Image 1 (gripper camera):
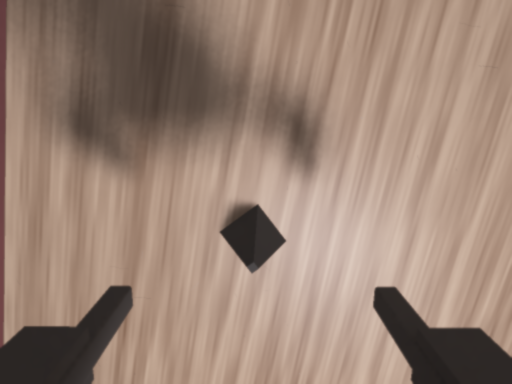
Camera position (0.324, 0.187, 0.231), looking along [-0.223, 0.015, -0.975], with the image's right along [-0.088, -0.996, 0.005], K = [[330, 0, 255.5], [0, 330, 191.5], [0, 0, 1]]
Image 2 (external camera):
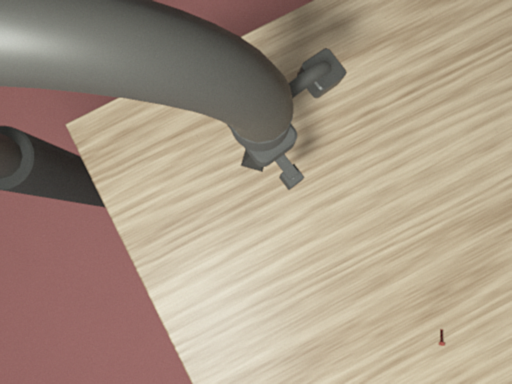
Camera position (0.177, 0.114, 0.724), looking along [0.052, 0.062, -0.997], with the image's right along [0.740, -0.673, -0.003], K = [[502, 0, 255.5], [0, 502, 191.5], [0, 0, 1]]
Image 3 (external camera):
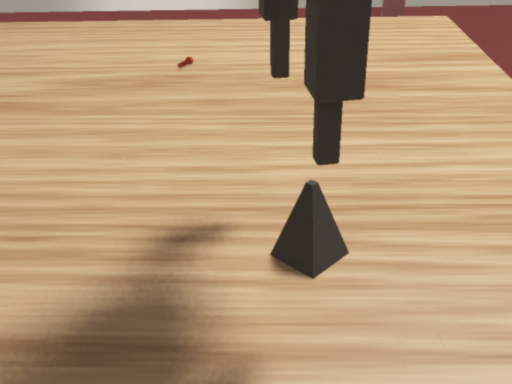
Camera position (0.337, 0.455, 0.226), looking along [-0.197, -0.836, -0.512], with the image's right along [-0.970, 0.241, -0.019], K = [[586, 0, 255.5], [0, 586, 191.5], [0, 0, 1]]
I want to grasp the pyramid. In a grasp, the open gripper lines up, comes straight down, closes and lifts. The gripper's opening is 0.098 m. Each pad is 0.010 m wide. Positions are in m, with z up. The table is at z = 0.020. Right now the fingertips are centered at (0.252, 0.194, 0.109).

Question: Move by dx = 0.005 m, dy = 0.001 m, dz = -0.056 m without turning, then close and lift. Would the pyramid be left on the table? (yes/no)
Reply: yes

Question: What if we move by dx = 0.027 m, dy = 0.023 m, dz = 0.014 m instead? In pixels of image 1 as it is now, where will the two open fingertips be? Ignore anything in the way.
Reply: (40, 251) and (320, 253)

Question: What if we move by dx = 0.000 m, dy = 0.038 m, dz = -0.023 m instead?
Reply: (72, 276) and (277, 277)

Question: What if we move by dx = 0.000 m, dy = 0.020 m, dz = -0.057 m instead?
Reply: (134, 246) and (304, 247)

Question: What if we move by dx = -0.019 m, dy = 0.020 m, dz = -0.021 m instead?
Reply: (114, 311) and (317, 312)
